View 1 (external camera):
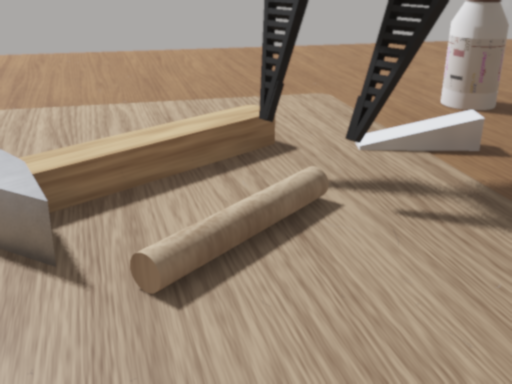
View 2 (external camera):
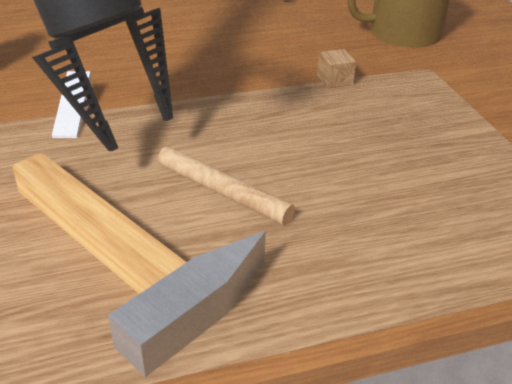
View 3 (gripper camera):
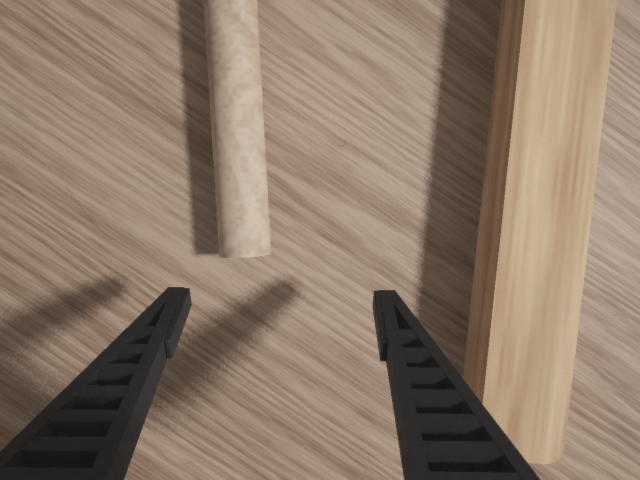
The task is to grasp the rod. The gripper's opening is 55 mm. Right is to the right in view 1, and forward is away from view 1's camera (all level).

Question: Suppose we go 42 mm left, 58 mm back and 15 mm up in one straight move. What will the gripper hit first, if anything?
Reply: Nothing
